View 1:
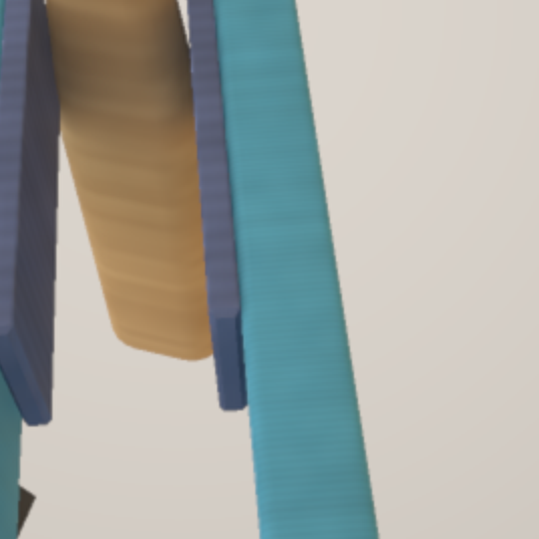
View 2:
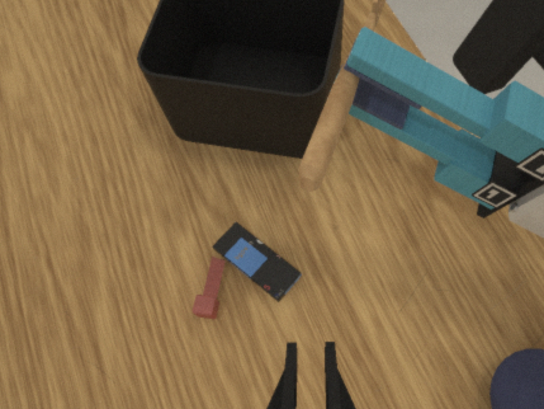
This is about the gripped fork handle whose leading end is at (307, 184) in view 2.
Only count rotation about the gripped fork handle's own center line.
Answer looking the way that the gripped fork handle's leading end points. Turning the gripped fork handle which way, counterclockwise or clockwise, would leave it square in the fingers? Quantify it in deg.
18° counterclockwise

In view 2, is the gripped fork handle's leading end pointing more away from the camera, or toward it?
toward
